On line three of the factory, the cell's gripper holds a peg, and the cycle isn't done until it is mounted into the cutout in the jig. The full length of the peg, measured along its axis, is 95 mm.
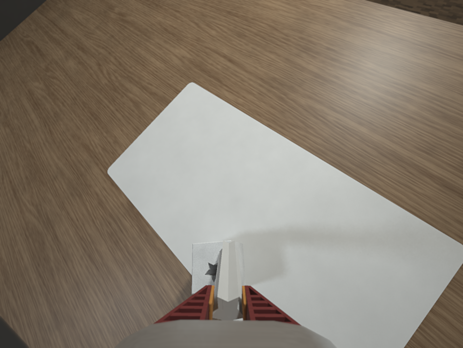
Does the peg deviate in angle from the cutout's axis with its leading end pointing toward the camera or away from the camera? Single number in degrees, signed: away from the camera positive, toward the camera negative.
16
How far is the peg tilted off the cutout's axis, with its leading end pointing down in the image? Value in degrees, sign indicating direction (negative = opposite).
-21
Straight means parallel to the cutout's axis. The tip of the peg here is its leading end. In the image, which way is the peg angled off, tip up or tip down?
Tip up
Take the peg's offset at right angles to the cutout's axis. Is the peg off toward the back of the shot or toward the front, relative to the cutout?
Toward the front
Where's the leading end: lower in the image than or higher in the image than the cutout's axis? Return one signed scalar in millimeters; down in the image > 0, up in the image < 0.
-19.7
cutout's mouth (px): [213, 271]
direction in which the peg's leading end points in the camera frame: [-0.01, 0.01, 1.00]
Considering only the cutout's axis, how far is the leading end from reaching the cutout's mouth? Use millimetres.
Unclear from this far: probably 0 to 18 mm. A closer look would settle it.
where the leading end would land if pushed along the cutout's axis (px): [230, 248]
